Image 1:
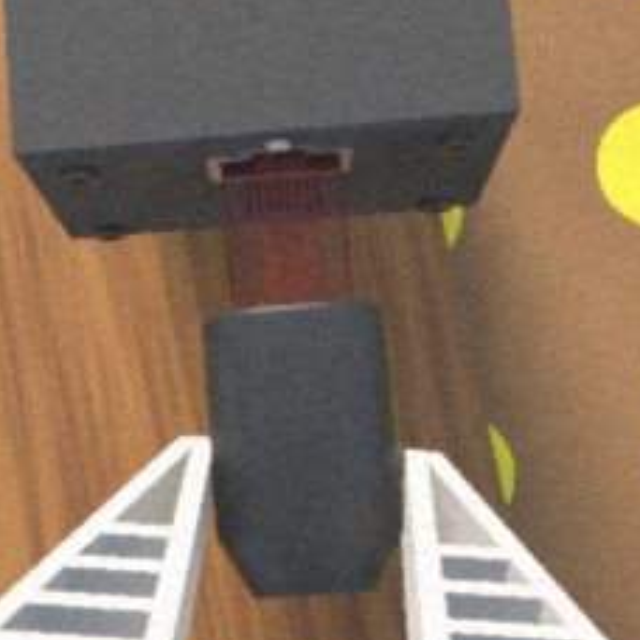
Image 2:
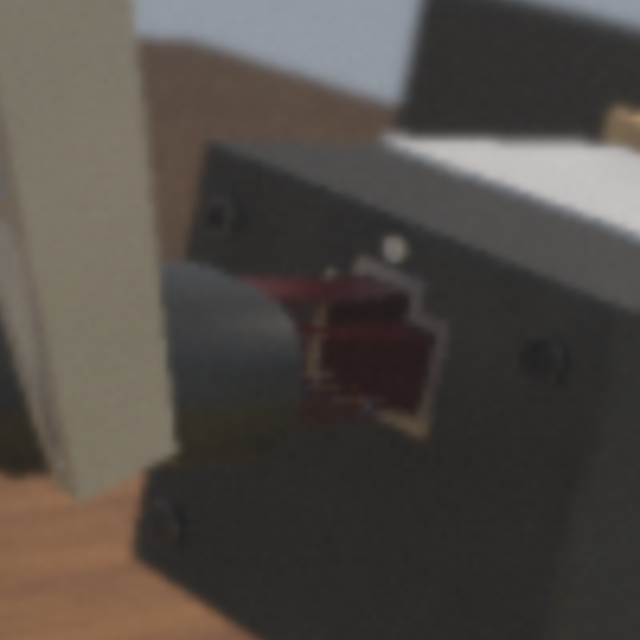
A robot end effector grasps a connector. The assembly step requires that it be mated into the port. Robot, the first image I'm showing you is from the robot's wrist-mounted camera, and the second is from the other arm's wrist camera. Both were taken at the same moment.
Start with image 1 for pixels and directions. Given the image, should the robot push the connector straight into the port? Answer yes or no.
Yes. It's lined up and straight, so push it straight in.
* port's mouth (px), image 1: (280, 165)
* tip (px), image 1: (281, 166)
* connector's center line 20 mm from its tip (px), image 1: (297, 363)
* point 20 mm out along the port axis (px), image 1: (296, 361)
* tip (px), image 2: (374, 353)
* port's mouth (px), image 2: (374, 352)
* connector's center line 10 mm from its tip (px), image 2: (278, 357)
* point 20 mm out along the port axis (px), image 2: (175, 361)
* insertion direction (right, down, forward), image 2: [0.79, 0.01, 0.61]
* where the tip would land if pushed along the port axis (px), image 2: (375, 352)
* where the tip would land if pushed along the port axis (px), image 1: (281, 164)
